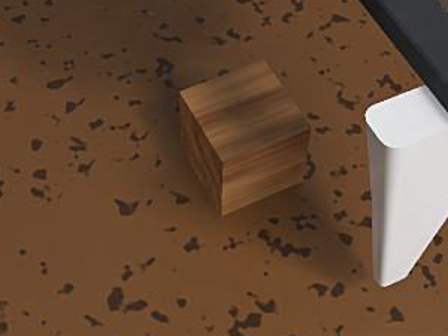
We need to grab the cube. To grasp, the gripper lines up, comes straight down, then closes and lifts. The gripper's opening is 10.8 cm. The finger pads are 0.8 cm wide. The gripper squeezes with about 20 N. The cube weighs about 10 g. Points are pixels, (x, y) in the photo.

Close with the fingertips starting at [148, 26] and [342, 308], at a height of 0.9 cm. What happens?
It's held firmly, and lifts cleanly.
